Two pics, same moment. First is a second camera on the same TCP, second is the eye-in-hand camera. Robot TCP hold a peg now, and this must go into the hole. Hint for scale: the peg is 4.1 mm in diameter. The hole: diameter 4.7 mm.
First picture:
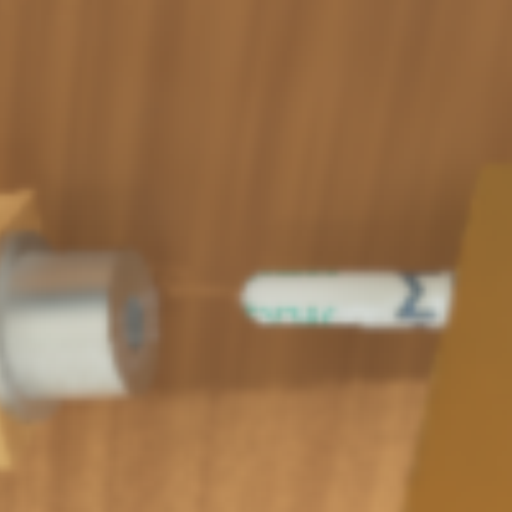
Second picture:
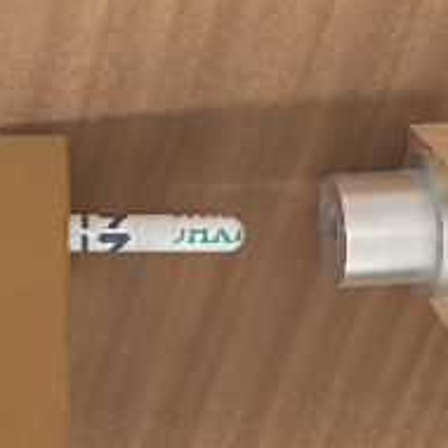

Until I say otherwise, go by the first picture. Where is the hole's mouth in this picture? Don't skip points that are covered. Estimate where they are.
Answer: (134,322)

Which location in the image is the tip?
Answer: (244,297)

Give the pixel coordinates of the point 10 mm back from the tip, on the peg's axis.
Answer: (363,298)

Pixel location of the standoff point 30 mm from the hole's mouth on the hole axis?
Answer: (491,305)

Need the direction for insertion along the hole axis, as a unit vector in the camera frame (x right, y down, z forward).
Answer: [-1.00, 0.06, 0.02]

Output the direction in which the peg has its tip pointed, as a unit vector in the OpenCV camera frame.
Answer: [-1.00, 0.00, 0.00]

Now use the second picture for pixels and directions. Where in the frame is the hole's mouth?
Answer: (332,230)

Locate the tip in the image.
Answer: (243,233)

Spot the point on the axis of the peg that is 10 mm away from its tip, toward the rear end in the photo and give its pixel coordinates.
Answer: (154,233)

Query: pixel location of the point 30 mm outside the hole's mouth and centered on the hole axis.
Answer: (59,246)

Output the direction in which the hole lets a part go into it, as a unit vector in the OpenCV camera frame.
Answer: [1.00, -0.06, -0.03]

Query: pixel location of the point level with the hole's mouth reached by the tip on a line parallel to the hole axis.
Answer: (327,228)

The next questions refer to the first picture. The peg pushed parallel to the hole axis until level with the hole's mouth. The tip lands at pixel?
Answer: (140,302)

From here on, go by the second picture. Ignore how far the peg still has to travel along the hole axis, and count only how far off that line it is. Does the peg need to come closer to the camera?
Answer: Yes.

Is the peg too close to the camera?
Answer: No.

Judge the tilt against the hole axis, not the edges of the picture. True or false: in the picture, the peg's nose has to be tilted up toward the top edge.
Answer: True

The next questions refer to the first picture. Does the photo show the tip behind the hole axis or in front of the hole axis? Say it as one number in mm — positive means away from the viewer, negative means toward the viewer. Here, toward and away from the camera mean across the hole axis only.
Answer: 1.6
